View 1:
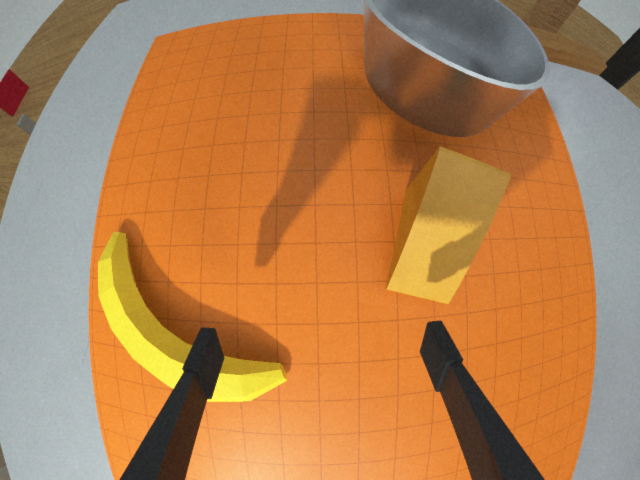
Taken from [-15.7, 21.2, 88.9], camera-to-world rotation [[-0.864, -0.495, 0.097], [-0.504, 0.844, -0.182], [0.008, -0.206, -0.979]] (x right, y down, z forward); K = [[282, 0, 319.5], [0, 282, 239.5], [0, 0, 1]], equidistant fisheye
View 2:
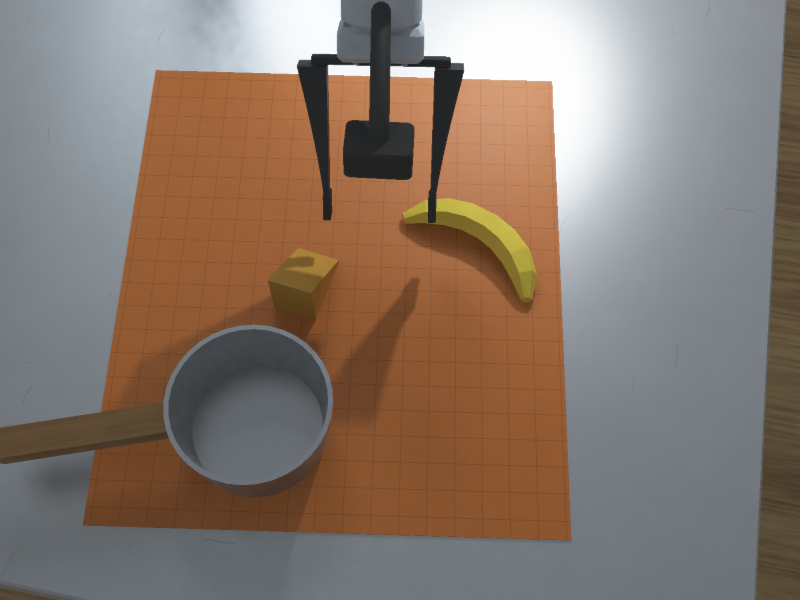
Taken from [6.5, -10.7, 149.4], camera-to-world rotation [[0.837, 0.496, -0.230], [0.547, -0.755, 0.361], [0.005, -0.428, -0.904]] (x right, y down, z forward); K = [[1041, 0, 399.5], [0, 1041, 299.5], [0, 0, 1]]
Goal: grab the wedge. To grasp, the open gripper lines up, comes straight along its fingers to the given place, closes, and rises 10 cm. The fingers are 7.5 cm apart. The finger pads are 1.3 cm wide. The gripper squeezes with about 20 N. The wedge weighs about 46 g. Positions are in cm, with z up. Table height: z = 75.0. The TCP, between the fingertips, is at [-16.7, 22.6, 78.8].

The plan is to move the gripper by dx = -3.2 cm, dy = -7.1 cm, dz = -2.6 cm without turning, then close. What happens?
It's held firmly, and lifts cleanly.

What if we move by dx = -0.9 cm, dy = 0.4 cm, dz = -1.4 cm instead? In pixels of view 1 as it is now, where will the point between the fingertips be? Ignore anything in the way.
[336, 358]
